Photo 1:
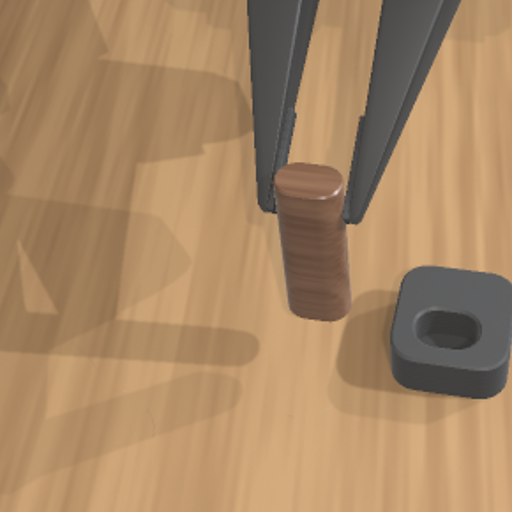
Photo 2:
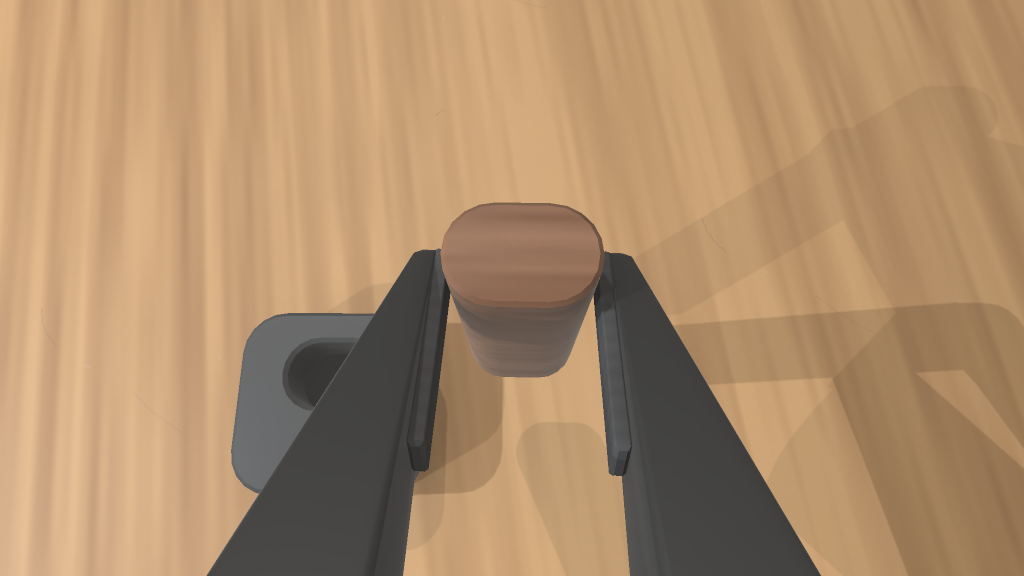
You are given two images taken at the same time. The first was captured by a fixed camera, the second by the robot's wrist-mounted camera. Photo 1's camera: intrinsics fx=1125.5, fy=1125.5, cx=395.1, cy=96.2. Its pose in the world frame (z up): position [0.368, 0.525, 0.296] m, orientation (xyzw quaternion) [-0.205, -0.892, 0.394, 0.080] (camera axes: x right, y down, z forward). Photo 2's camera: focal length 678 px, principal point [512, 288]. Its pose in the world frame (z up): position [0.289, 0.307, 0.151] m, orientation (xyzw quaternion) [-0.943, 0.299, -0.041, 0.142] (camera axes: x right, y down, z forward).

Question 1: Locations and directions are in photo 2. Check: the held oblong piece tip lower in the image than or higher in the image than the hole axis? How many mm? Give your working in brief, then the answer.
Leading end at [521, 344], hole at [334, 373]
Gap along the axis ≈ 9.4 mm
Pushed straight in, it lands at [521, 354]
Its miss has a component of 19.5 px up in the image
Scale that way ≈ 4.89 px/mm
Offset = 19.5 / 4.89 = 4.0 mm
=> 4.0 mm higher
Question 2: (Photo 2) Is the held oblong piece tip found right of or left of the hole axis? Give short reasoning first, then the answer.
Leading end at [521, 344], hole at [334, 373]
Gap along the axis ≈ 9.4 mm
Pushed straight in, it lands at [521, 354]
Its miss has a component of 185.6 px right
Scale that way ≈ 4.93 px/mm
Offset = 185.6 / 4.93 = 37.6 mm
=> right
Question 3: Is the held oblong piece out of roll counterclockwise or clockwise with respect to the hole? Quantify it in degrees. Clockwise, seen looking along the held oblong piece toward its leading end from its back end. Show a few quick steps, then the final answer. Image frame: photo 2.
Across its leading end, its midline runs from [475, 343] to [567, 345]
Matched to the hole, that would run from [475, 344] to [567, 344]
So it's rolled about 1° clockwise
=> 1° clockwise
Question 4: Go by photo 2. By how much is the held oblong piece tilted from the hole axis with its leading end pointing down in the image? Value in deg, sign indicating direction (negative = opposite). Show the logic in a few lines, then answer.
Leading end at [521, 344]
50 mm back along its center line: [522, 261]
If it were straight, that would be at [523, 255]
The difference has a component of 5.8 px down in the image
At about 7.91 px/mm, that's 5.8 / 7.91 = 0.7 mm
Its back end leans asin(0.7 / 50) = 1° that way, so its leading end points up in the image
=> -1
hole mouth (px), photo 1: [447, 328]
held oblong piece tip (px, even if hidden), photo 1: [319, 304]
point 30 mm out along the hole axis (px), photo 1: [448, 264]
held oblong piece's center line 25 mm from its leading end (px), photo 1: [314, 248]
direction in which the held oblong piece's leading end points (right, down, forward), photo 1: [0.01, 0.75, 0.67]
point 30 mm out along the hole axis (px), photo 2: [286, 341]
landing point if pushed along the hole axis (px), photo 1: [321, 322]
